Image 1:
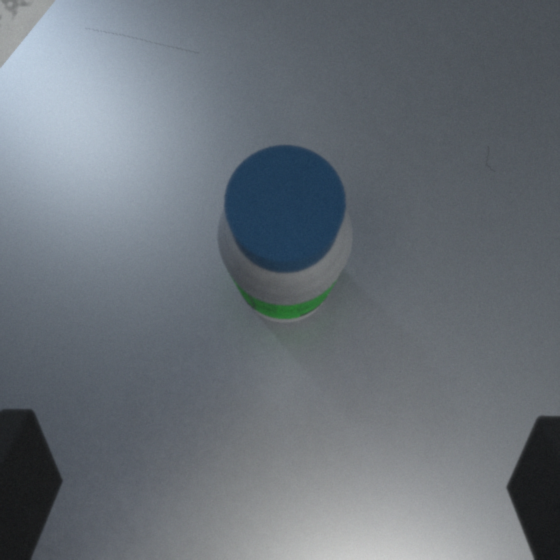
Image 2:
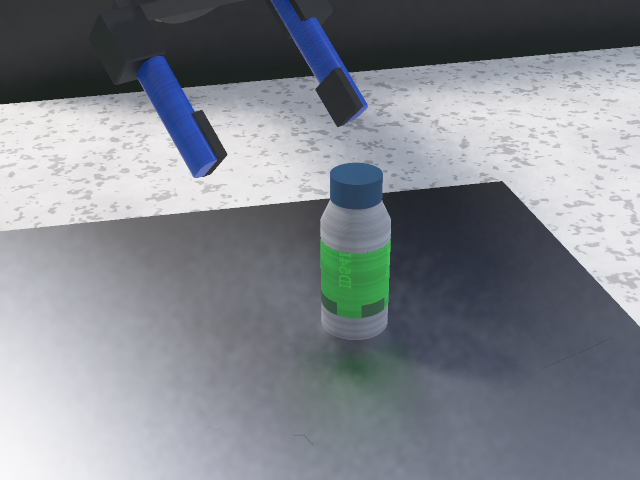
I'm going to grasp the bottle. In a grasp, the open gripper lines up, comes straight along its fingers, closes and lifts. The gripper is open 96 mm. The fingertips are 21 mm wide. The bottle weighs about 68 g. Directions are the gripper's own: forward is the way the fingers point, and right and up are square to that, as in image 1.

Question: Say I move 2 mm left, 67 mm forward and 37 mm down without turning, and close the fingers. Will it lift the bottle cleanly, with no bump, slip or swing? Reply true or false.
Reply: false

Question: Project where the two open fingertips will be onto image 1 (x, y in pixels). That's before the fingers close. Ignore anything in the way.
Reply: (143, 353) and (414, 357)

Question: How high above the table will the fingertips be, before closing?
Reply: 24 mm

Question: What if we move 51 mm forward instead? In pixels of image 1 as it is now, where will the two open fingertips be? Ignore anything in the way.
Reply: (119, 296) and (452, 300)
